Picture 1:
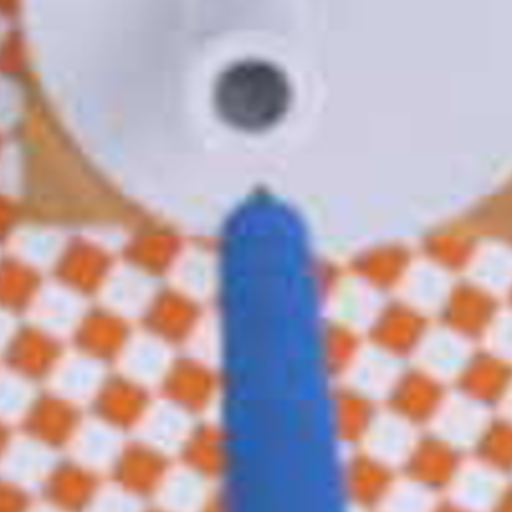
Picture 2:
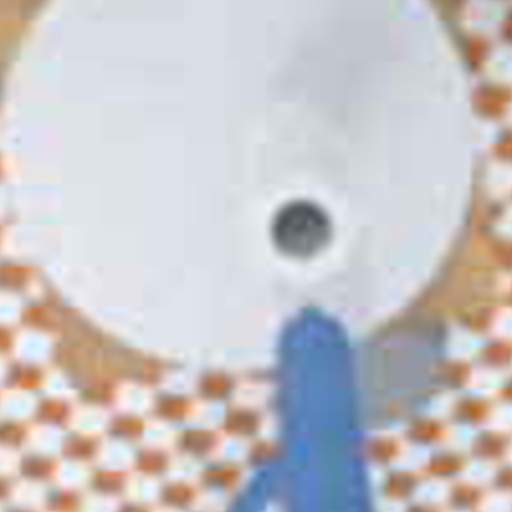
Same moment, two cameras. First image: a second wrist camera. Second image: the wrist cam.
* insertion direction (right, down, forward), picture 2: [-0.02, -0.33, 0.94]
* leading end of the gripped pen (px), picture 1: [259, 188]
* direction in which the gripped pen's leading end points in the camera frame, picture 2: [-0.02, -0.33, 0.95]
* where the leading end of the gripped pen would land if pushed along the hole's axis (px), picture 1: [251, 98]
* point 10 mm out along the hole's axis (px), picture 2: [304, 257]
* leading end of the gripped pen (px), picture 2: [308, 304]
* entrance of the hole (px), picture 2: [302, 231]
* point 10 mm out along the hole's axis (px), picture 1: [254, 128]
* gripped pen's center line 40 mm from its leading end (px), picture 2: [323, 470]
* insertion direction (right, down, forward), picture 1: [-0.01, -0.33, 0.94]
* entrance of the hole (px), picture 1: [252, 96]
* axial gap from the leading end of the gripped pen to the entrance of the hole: 26 mm
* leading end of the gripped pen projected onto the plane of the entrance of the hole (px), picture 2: [302, 230]
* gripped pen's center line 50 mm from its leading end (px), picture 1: [281, 465]
